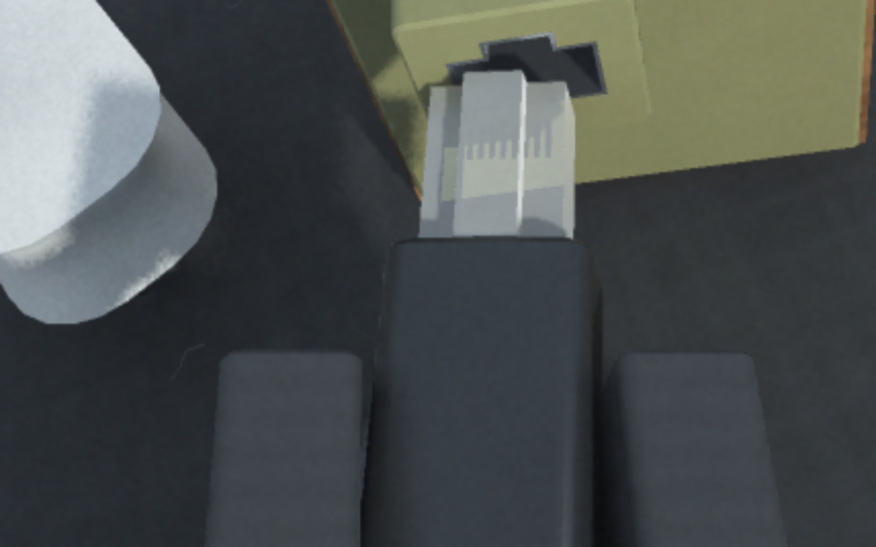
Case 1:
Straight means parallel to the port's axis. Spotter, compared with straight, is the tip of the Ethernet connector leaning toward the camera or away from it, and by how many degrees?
Toward the camera, 6.3°
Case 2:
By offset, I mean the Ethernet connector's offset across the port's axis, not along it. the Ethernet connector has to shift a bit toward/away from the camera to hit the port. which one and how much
toward, 1 mm
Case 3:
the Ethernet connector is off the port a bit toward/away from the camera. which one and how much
away, 1 mm
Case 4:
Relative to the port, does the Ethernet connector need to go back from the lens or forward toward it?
Forward toward the lens, 1 mm.
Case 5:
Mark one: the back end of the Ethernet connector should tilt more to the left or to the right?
right
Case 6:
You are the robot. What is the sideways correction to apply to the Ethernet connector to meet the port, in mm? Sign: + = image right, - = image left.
+2 mm
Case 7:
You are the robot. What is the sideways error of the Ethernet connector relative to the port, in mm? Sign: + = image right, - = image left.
-2 mm
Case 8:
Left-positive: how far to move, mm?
-2 mm
